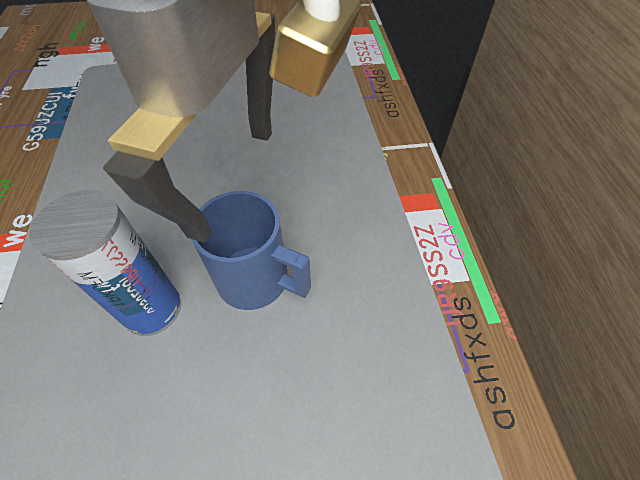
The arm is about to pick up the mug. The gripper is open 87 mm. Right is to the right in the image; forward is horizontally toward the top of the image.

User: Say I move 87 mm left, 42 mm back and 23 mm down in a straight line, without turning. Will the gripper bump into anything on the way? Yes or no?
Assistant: No
